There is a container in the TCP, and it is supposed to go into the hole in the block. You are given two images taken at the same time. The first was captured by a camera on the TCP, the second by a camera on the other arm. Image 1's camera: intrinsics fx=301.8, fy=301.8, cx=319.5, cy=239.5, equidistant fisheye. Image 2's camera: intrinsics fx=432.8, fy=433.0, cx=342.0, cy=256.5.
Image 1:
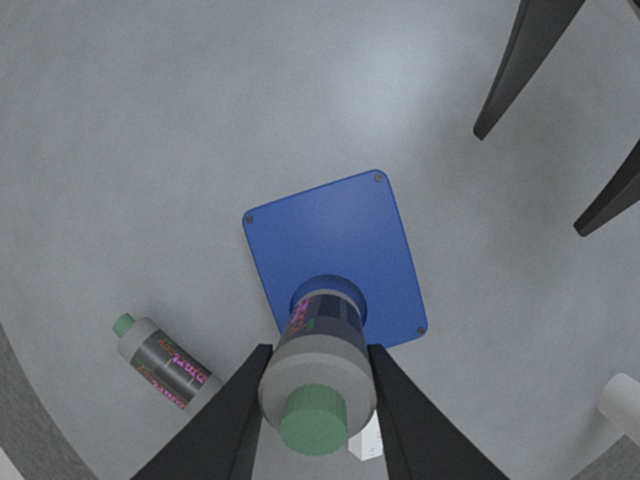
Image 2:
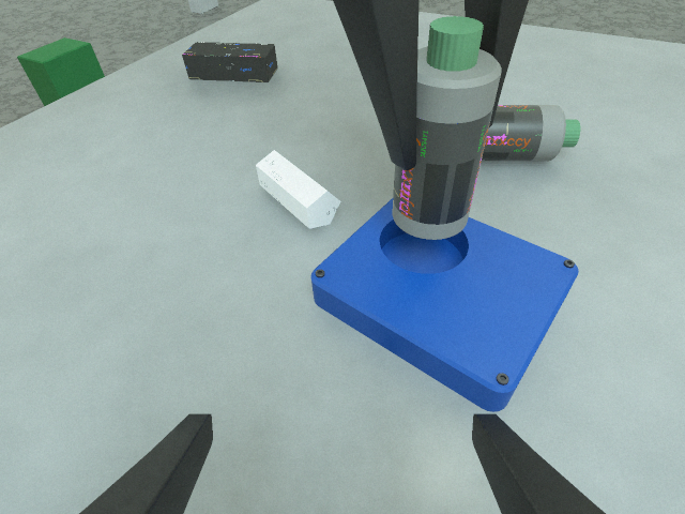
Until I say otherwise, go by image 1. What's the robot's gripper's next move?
It's lined up and straight, so push it straight in.
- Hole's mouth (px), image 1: (328, 312)
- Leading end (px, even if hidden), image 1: (326, 321)
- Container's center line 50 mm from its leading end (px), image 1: (320, 369)
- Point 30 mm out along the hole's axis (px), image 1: (326, 333)
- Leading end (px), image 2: (429, 217)
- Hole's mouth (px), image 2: (423, 241)
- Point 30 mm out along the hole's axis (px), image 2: (429, 193)
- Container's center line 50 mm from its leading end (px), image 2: (442, 121)
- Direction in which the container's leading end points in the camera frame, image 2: [0.04, 0.69, 0.72]
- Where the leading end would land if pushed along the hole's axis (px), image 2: (425, 241)
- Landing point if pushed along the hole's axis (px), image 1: (327, 310)

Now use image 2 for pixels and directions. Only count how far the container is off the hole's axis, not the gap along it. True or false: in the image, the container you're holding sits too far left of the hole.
False

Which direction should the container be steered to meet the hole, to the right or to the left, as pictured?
It should be steered to the left.
